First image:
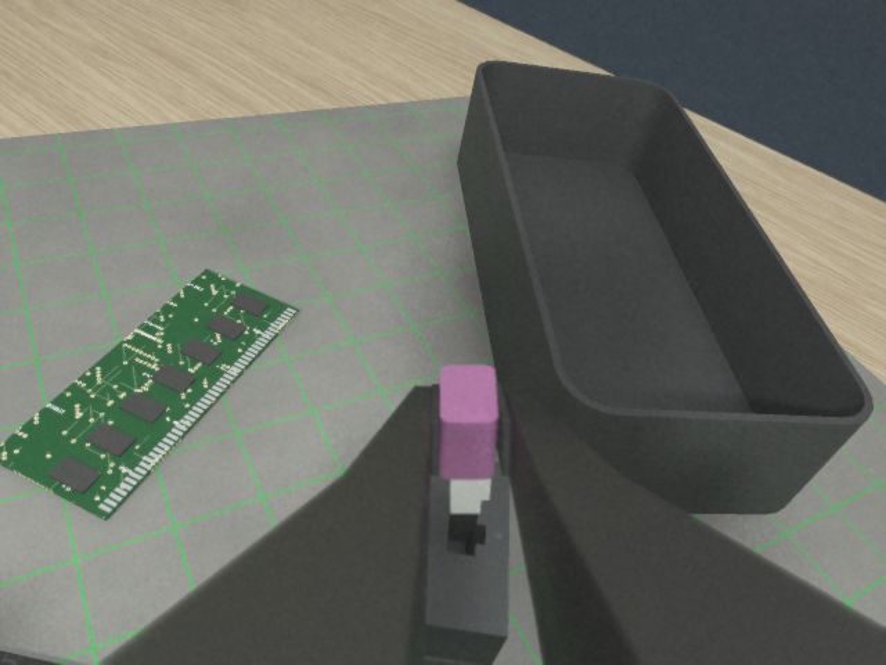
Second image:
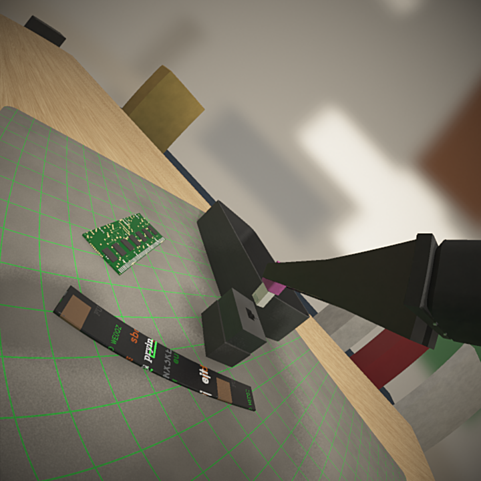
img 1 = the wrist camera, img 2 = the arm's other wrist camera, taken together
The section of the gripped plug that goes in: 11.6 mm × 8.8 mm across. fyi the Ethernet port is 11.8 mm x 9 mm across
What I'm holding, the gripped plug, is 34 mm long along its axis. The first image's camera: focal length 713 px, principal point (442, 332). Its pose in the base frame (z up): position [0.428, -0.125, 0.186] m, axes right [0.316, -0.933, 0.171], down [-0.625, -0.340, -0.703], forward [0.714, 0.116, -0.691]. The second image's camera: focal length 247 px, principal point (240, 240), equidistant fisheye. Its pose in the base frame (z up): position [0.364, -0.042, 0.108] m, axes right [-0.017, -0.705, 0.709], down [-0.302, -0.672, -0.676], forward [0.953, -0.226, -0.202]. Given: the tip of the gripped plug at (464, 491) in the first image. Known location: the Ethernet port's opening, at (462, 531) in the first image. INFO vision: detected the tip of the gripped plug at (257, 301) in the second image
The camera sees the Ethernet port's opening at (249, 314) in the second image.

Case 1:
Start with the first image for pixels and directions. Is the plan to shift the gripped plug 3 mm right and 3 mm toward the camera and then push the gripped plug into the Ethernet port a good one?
Not yet. Swing the gripped plug's back end 10° right, pivoting on its tip. Turn it 4° clockwise, as seen from its back end. Then make that move, and slide it straight in.
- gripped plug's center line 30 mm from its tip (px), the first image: (467, 405)
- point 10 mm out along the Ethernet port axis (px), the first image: (470, 508)
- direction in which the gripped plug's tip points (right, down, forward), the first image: [0.00, 0.73, 0.68]
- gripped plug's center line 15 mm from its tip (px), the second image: (269, 287)
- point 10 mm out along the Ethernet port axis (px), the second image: (259, 306)
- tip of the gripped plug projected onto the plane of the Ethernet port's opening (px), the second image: (247, 309)
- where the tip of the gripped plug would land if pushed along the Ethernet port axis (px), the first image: (456, 515)

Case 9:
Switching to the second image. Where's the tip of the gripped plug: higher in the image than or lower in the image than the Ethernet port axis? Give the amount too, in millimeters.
higher, 4 mm

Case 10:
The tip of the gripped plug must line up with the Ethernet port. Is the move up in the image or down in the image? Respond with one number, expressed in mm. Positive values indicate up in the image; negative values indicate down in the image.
-4
